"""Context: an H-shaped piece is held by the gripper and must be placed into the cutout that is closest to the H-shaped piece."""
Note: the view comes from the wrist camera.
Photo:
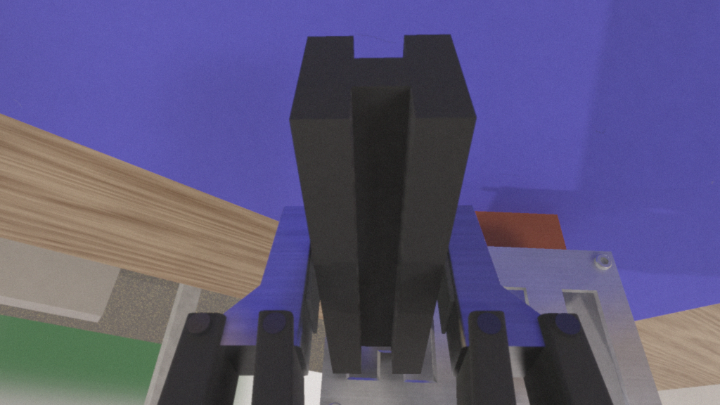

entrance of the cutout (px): (391, 335)
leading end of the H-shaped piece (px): (376, 332)
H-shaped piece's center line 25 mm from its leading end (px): (376, 296)
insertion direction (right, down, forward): [-0.02, 0.55, 0.83]
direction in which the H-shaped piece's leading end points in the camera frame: [0.02, 0.69, 0.72]
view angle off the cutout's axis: 17°
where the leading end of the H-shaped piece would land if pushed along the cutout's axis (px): (375, 335)
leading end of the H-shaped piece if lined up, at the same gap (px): (392, 332)

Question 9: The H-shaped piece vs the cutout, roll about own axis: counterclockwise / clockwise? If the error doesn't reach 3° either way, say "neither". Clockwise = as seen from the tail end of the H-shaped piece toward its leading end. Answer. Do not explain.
neither

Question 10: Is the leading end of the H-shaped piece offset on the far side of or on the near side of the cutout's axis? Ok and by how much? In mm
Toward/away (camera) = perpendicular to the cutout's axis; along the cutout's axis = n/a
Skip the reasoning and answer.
2 mm to the near side

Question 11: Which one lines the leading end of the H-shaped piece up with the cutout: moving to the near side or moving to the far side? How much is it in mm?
2 mm to the far side

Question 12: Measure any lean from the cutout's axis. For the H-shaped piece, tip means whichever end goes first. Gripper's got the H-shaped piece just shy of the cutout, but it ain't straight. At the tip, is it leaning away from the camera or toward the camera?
Toward

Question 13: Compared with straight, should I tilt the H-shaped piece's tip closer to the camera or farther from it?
Farther from the camera.

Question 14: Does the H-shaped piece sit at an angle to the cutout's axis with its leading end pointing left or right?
right
